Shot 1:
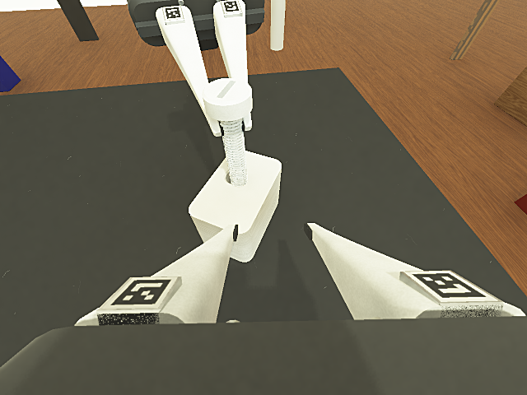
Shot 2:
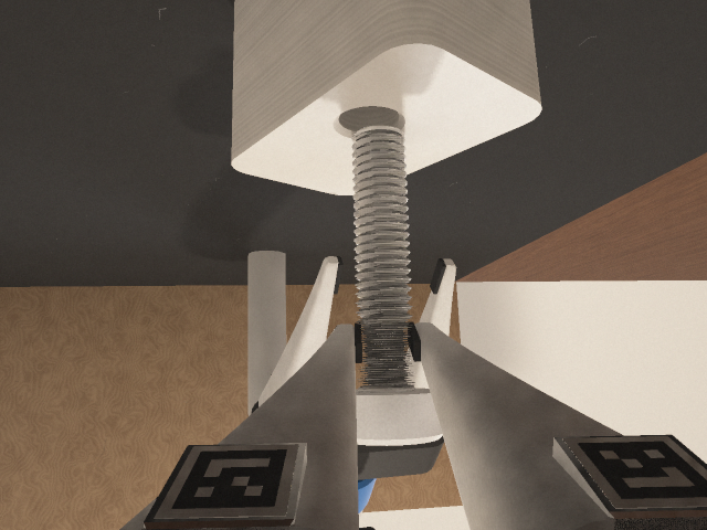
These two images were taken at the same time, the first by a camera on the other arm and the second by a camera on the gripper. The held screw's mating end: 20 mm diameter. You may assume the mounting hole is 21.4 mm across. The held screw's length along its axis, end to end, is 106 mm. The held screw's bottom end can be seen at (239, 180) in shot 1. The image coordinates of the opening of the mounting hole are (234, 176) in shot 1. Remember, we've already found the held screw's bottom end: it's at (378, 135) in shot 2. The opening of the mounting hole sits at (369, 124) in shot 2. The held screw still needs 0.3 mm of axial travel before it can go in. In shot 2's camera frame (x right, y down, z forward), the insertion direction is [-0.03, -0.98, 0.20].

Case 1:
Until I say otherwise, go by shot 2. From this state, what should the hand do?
Shift the held screw 3.1 mm to the left and 9.1 mm toward the viewer. Then slide it straight in.
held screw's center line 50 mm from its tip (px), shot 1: (234, 146)
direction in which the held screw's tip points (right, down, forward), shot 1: [0.02, 0.59, 0.81]
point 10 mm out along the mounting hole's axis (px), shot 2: (370, 150)
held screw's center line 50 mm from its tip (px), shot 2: (382, 269)
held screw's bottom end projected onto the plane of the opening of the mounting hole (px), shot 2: (378, 135)
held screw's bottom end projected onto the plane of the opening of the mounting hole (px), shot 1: (239, 180)
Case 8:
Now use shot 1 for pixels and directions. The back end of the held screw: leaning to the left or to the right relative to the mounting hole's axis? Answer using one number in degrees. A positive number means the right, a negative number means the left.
0
